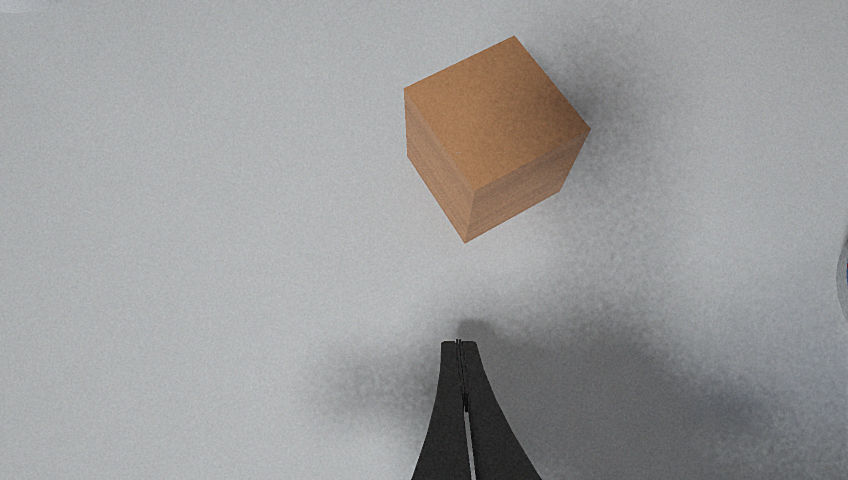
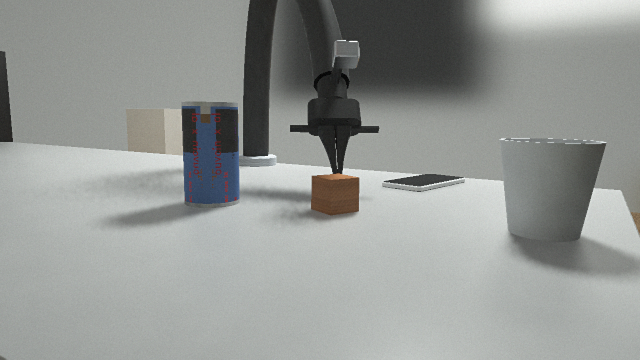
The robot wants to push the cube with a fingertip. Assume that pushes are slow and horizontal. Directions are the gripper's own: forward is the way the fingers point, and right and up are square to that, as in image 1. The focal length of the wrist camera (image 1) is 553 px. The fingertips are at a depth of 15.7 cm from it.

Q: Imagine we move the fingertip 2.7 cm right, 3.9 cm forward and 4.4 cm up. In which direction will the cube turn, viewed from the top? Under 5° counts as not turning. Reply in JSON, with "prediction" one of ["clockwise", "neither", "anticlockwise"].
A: {"prediction": "anticlockwise"}

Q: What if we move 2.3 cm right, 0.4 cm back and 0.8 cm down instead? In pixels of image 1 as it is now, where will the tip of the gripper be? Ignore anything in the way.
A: (541, 380)

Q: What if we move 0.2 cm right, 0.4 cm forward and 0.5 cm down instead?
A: (464, 356)

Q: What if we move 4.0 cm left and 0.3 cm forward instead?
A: (320, 342)

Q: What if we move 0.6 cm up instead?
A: (458, 327)
